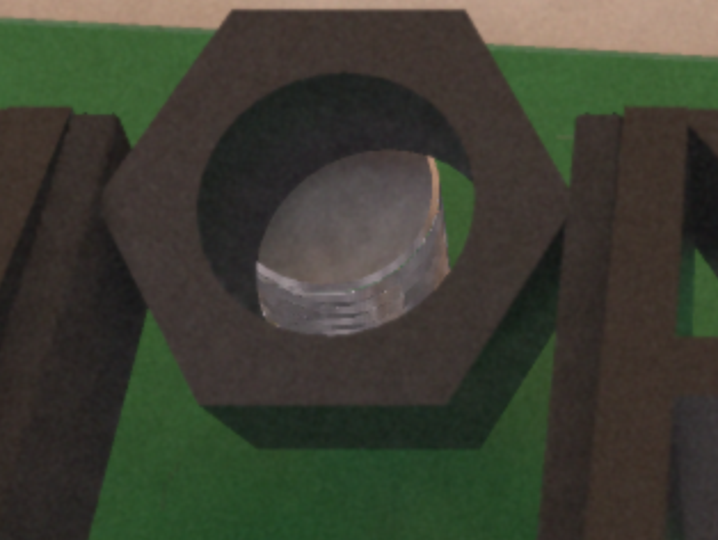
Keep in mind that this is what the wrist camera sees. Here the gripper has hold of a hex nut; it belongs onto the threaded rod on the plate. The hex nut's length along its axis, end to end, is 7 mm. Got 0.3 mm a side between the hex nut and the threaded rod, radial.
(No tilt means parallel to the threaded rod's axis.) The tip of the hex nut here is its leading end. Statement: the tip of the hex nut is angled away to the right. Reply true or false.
true

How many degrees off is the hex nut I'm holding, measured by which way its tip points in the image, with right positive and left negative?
8°

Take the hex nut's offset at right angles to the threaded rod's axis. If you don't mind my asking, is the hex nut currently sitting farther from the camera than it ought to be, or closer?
closer

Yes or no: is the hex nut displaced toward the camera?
Yes

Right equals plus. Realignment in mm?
-1.1 mm

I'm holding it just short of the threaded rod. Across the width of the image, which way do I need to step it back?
To the left.
